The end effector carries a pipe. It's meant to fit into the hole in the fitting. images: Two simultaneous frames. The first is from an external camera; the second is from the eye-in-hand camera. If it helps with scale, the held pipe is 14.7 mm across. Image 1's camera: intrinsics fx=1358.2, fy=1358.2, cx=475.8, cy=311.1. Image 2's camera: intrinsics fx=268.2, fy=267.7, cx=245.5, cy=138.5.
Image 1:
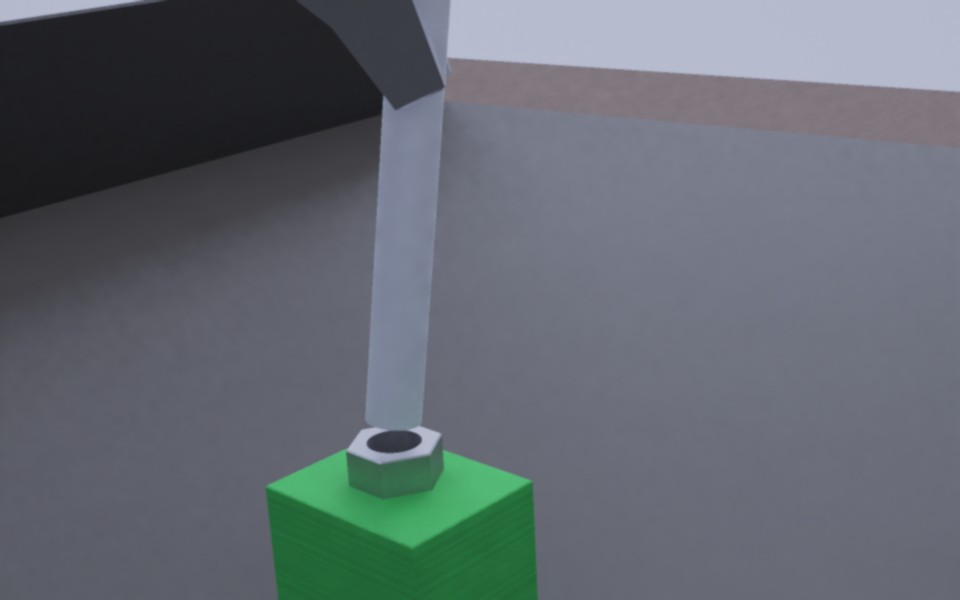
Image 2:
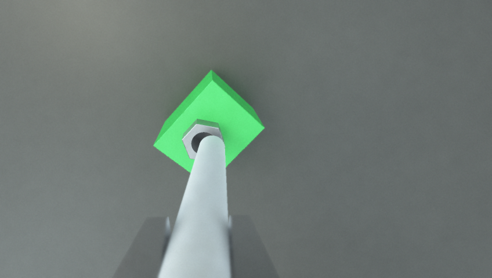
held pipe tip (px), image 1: (393, 420)
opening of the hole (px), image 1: (394, 441)
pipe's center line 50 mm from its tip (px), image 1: (405, 233)
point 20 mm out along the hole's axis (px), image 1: (388, 371)
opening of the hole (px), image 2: (203, 143)
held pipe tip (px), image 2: (212, 147)
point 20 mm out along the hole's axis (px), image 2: (203, 158)
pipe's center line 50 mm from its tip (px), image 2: (207, 182)
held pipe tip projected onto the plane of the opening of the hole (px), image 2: (211, 142)
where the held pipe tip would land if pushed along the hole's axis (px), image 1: (395, 448)
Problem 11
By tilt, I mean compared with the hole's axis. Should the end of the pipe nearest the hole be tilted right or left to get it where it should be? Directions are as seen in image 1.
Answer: right
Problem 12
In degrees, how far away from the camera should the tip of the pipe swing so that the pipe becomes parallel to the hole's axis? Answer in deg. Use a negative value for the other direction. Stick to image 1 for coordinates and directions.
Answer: 2
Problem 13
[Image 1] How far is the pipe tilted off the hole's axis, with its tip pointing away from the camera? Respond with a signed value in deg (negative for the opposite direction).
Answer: -2
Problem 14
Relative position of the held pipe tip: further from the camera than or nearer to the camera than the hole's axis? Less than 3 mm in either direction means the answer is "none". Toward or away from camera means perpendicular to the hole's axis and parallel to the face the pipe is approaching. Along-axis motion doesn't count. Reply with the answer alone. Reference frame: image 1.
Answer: nearer
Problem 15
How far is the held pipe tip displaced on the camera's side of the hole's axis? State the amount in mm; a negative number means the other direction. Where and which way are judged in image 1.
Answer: 4.8
